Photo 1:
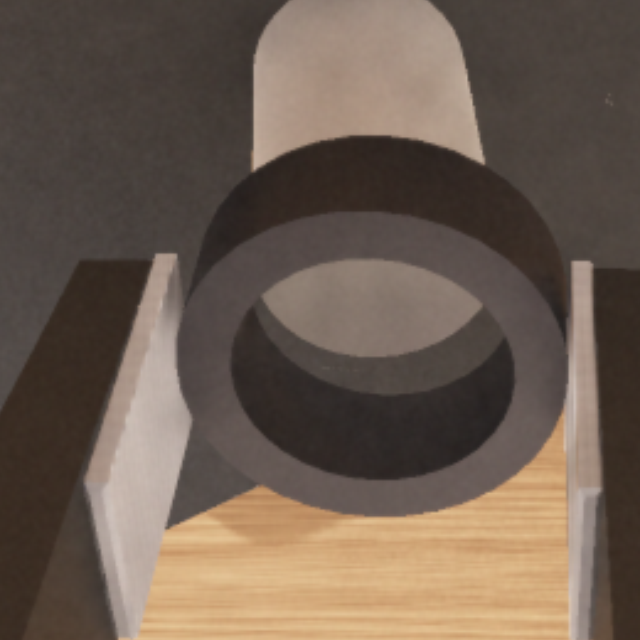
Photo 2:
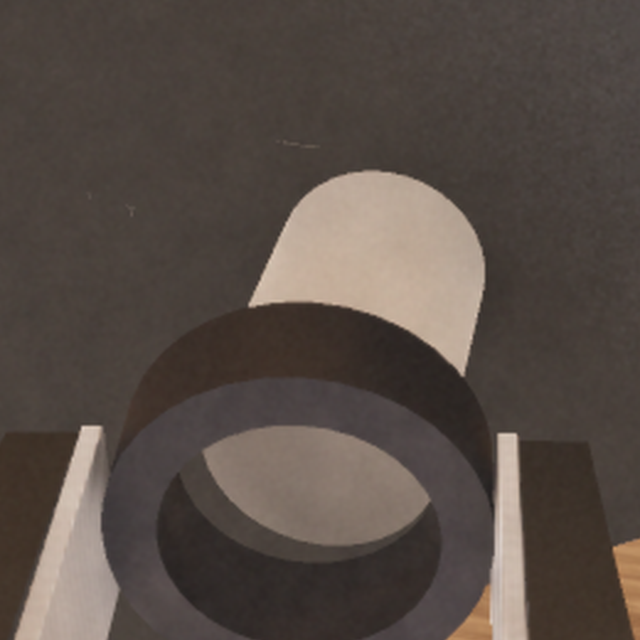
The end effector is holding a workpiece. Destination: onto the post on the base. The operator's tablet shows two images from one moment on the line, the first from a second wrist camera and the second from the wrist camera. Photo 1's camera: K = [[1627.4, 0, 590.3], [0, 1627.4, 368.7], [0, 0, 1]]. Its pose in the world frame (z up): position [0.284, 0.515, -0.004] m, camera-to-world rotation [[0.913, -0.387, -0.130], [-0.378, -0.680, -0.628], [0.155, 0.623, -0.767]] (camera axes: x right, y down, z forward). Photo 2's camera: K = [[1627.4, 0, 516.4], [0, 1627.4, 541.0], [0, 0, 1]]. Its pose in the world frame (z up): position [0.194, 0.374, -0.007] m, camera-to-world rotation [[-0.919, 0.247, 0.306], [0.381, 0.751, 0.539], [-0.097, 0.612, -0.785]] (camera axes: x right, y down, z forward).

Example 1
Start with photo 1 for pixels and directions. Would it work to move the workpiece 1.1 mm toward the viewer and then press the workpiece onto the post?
No. Tilt the workpiece's rear end 7° to the right, pivoting on its leading end. Then make that move, and slide it straight on.
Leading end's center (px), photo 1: (383, 292)
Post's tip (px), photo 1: (377, 260)
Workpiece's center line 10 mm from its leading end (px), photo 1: (375, 363)
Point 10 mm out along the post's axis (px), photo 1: (384, 328)
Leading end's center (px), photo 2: (309, 459)
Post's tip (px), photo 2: (320, 449)
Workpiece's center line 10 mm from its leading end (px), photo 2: (301, 531)
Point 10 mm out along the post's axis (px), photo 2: (297, 516)
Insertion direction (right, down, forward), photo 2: [0.10, -0.61, 0.78]
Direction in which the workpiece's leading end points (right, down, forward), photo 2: [-0.03, -0.62, 0.78]
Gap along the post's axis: 3.3 mm
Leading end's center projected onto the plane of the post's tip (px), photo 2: (317, 438)
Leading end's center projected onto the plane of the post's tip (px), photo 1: (381, 270)
